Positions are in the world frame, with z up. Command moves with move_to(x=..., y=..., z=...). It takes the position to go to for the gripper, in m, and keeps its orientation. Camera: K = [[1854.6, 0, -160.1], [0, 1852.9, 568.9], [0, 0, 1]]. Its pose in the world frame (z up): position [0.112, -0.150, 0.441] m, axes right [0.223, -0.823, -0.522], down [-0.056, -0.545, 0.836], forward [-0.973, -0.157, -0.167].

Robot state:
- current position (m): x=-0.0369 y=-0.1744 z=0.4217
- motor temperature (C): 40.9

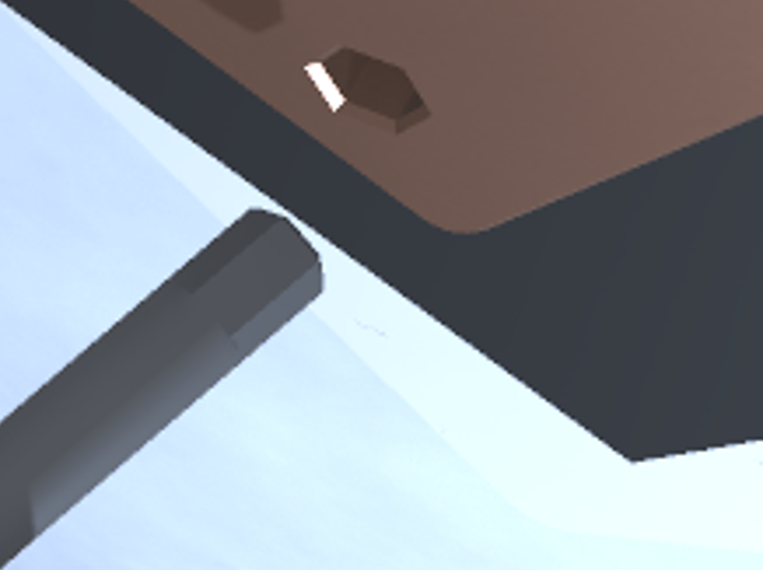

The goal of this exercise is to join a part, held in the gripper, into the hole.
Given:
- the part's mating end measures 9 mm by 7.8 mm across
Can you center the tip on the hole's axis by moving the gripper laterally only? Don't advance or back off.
move_to(x=-0.0355, y=-0.1728, z=0.4217)

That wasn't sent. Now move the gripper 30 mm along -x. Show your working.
Now at x=-0.0369 y=-0.1744 z=0.4217
Move by x=-0.0300 y=0.0000 z=0.0000
x: -0.0369 - 0.0300 = -0.0669
y: -0.1744 + 0.0000 = -0.1744
z: 0.4217 + 0.0000 = 0.4217
Final answer: move_to(x=-0.0669, y=-0.1744, z=0.4217)

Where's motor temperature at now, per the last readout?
40.9 C
